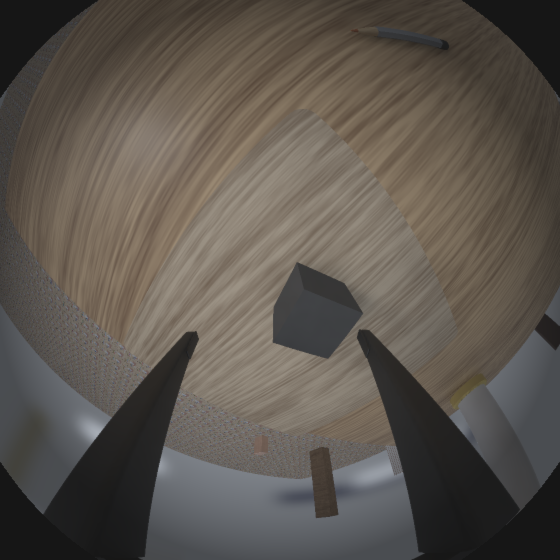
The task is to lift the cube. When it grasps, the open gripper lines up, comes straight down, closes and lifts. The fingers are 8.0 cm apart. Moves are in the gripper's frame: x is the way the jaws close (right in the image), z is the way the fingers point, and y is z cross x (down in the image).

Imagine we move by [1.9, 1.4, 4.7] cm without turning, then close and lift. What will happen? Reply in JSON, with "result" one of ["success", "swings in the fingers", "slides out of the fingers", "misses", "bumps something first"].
{"result": "success"}

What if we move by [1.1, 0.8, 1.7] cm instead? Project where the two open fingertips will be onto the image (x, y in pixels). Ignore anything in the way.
[227, 327] and [362, 324]

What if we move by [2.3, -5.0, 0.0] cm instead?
[230, 232] and [419, 237]
